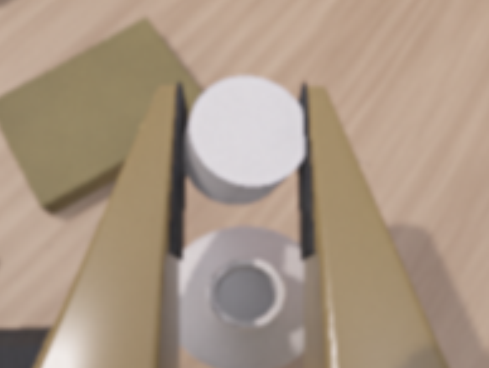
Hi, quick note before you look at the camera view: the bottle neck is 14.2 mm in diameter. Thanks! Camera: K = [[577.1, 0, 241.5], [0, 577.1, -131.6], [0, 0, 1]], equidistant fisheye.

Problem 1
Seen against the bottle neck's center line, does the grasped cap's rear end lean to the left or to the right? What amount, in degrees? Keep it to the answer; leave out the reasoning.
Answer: right, 11°
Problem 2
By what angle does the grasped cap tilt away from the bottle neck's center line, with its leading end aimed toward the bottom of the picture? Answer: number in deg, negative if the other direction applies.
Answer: 0
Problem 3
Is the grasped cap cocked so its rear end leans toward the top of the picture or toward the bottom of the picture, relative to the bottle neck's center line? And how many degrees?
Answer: 0°
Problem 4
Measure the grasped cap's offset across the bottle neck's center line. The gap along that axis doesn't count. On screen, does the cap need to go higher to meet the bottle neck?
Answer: No
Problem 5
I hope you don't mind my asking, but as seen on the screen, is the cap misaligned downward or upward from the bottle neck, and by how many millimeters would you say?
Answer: Upward, 24.3 mm
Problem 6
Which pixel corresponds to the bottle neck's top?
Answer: x=246, y=292
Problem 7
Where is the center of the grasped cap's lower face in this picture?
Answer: x=234, y=156
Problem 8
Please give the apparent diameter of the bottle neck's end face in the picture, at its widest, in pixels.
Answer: 77 px
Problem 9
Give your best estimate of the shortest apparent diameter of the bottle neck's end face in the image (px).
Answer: 70 px
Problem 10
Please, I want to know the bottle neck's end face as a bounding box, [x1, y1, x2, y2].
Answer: [208, 258, 284, 327]
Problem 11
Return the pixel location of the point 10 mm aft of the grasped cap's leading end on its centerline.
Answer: x=244, y=138
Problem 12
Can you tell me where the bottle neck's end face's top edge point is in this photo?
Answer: x=246, y=257
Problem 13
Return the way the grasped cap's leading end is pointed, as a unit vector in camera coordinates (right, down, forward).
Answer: [-0.19, 0.72, 0.67]
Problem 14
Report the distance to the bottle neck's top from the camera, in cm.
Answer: 11.6 cm
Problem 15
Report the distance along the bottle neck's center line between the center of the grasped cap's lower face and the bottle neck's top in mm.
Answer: Hard to tell when looking along the axis: probably 10 to 22 mm. A look from the side would help.
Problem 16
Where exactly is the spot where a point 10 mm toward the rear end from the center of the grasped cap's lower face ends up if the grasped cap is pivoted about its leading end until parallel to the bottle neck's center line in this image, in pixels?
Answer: x=233, y=138
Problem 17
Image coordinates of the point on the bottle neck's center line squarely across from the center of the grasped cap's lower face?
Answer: x=247, y=287
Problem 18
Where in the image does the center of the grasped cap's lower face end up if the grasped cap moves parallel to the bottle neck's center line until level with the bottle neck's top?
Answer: x=234, y=175
